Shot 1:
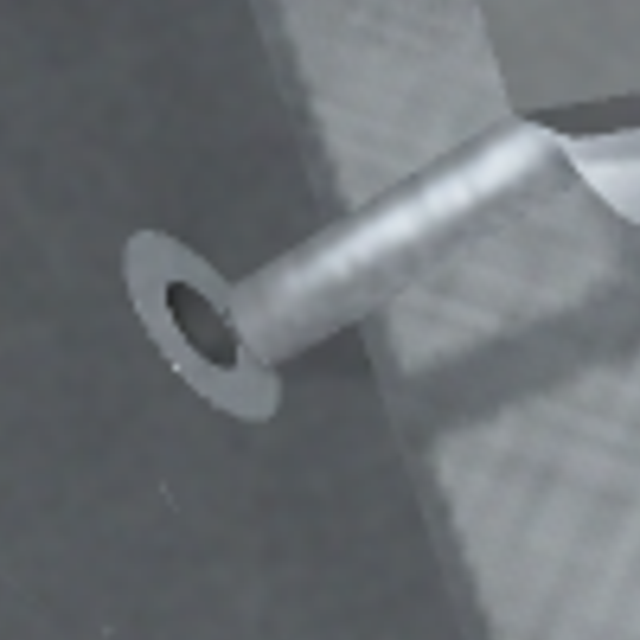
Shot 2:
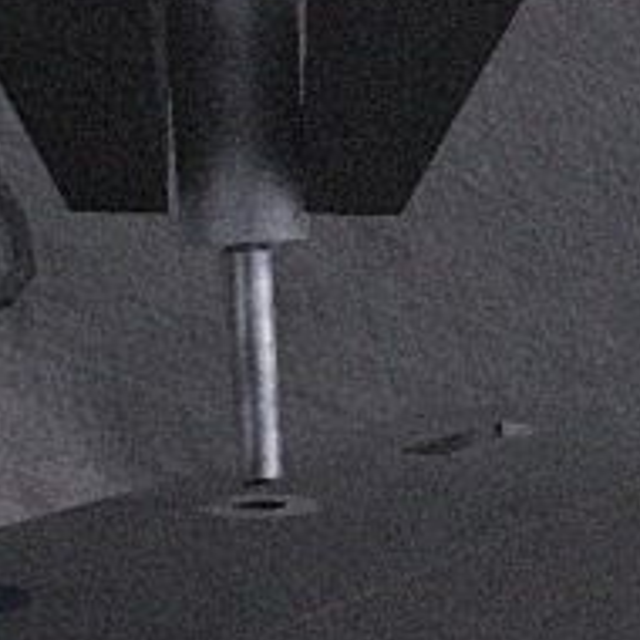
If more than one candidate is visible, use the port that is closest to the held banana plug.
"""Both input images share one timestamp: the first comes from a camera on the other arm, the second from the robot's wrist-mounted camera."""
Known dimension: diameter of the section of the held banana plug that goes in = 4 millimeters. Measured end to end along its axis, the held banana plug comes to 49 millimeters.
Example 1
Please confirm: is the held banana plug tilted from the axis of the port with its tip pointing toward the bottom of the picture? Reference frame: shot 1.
no
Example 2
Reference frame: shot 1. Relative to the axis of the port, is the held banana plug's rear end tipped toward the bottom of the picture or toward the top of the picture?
down
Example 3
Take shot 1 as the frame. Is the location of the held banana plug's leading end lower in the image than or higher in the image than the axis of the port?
lower
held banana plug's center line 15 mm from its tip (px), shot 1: [529, 157]
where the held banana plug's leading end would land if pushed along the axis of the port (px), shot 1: [219, 352]
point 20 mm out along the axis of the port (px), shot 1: [554, 60]
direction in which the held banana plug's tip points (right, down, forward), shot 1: [-0.76, 0.52, 0.39]
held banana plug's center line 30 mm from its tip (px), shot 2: [234, 70]
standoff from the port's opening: 1.5 mm
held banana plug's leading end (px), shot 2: [258, 484]
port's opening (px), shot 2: [258, 506]
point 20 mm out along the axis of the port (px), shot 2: [254, 237]
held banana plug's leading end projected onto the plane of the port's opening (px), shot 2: [258, 502]
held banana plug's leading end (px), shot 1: [244, 333]
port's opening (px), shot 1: [201, 325]
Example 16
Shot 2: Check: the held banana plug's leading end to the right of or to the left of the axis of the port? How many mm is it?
0.0 mm
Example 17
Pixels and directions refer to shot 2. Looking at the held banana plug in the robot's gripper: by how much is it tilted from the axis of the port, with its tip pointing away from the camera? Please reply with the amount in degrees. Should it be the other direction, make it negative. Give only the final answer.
-4
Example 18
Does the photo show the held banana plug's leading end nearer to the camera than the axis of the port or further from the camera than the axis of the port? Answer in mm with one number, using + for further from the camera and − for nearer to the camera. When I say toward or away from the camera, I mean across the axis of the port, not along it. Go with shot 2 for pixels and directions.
1.4
